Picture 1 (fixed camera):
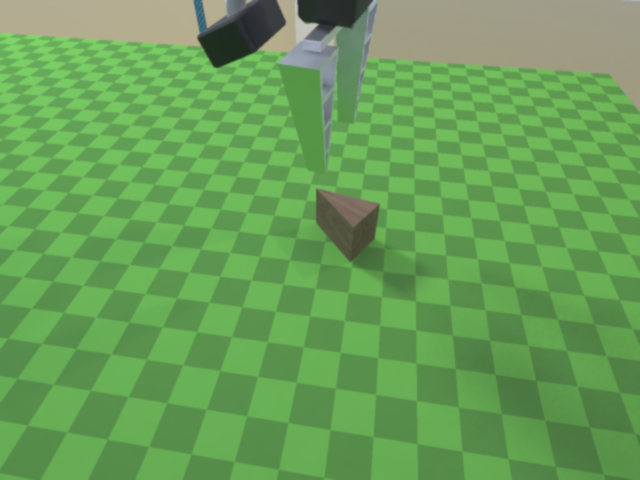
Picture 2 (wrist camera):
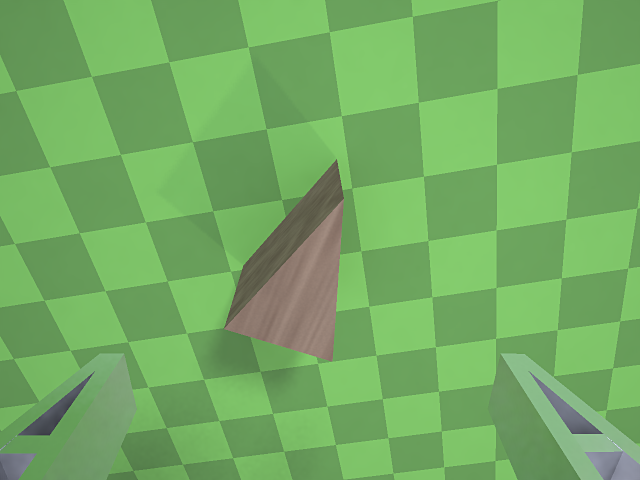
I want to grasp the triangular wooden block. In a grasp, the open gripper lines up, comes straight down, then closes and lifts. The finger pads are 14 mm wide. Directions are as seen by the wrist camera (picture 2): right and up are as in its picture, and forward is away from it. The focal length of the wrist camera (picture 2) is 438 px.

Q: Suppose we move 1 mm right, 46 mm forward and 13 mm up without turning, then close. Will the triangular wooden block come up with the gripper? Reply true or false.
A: false
